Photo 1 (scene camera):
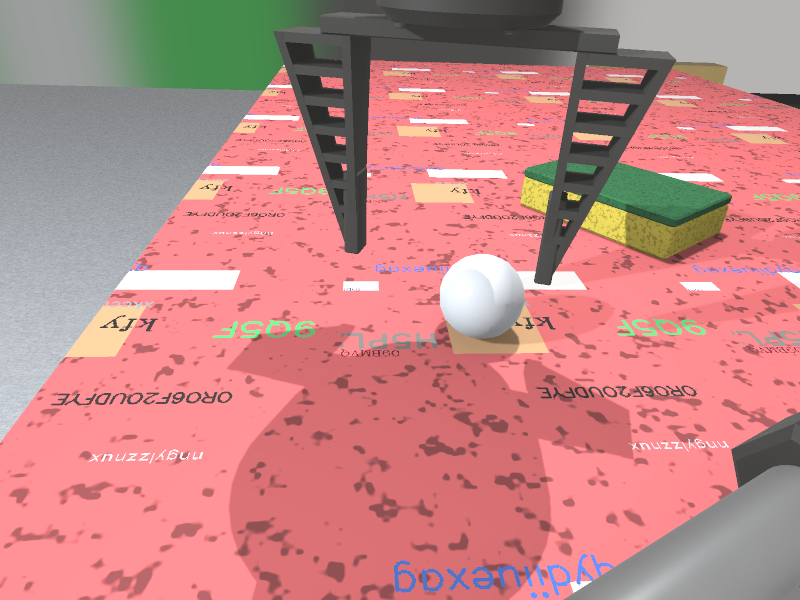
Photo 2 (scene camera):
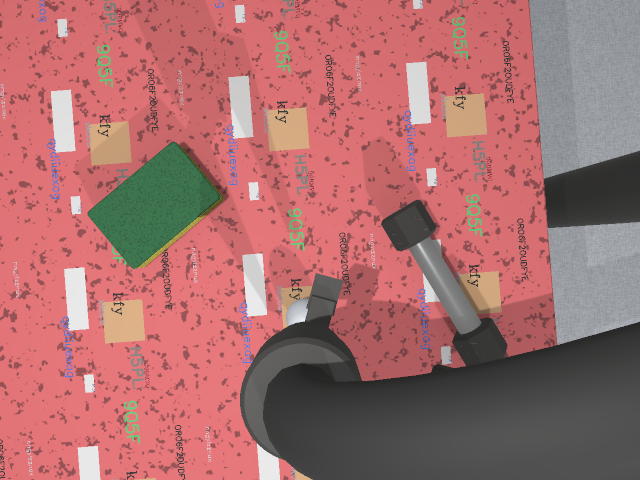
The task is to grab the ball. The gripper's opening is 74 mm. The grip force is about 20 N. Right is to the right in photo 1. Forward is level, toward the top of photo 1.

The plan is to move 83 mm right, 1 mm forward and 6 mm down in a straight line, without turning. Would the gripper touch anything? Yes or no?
Yes
